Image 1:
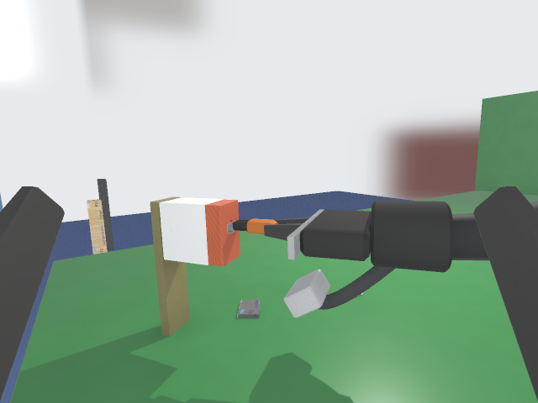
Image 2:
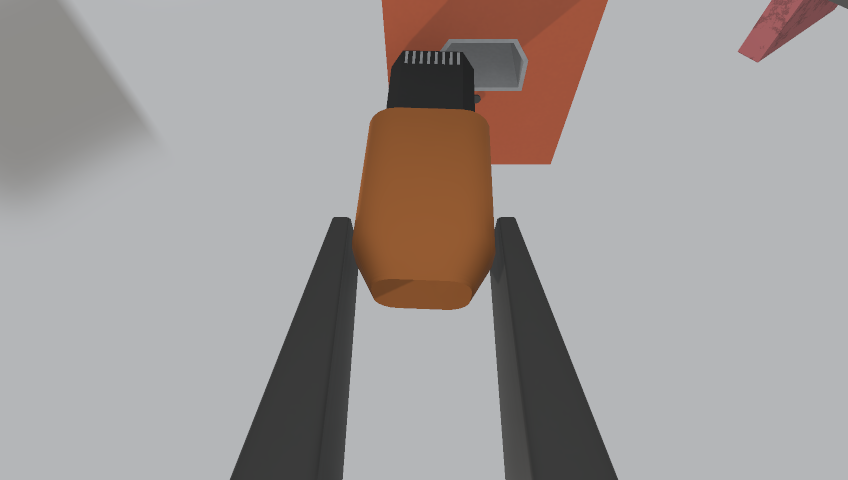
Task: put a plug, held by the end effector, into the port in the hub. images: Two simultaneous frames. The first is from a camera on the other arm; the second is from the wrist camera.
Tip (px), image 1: (235, 225)
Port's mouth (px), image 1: (231, 227)
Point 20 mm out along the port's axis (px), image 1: (247, 228)
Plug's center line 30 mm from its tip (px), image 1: (260, 226)
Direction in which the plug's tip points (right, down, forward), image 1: [-0.94, -0.02, 0.33]
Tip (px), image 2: (432, 71)
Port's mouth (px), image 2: (479, 66)
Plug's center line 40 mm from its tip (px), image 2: (423, 245)
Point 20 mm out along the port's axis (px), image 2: (487, 140)
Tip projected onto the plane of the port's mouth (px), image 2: (432, 69)
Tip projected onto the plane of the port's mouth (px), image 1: (235, 225)
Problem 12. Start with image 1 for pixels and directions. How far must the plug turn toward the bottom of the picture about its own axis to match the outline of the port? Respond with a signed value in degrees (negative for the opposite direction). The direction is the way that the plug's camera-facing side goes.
0
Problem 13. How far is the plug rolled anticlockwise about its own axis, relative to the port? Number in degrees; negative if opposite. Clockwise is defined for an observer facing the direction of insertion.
0
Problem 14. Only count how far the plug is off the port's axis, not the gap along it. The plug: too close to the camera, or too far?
Too far
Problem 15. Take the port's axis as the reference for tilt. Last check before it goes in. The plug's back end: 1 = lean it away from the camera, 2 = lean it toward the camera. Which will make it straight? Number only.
2
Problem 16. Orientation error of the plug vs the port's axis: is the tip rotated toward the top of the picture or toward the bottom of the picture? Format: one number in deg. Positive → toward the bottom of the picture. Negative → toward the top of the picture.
1
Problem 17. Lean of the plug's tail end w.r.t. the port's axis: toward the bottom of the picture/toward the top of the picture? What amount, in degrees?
Up, 1°
